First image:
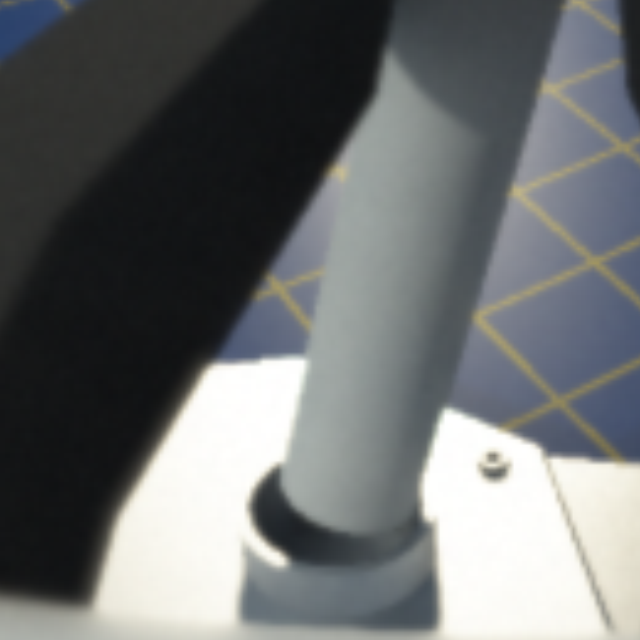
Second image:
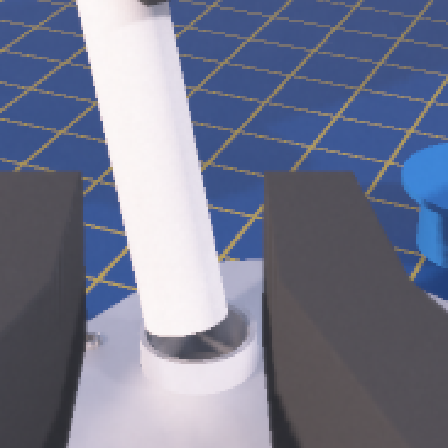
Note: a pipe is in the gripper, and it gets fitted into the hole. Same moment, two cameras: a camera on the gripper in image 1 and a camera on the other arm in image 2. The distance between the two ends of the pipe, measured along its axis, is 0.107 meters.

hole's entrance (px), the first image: [335, 503]
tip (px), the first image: [349, 482]
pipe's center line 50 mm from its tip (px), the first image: [438, 141]
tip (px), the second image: [186, 318]
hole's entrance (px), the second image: [197, 328]
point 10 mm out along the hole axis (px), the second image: [195, 287]
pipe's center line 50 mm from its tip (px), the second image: [138, 79]
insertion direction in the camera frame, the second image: [0.05, 0.86, 0.50]
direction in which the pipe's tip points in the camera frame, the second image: [0.18, 0.93, 0.31]
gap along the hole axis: 2.2 mm
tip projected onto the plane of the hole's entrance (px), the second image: [187, 327]
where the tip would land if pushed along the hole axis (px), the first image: [351, 495]
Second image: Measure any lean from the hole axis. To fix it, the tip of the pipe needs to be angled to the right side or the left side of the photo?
It needs to be angled to the left side.
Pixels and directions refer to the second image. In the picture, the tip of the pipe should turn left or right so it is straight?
left
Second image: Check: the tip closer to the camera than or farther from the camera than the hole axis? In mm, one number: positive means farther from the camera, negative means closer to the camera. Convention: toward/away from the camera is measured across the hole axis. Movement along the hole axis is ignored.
0.7
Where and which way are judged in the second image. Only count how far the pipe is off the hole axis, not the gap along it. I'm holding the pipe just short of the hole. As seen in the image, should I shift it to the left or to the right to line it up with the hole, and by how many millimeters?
To the right, 2.2 mm
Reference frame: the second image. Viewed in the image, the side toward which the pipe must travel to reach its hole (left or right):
Right
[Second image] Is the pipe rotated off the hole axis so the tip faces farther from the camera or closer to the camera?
closer
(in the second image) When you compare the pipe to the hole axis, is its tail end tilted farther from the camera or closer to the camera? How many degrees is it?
farther, 12 deg
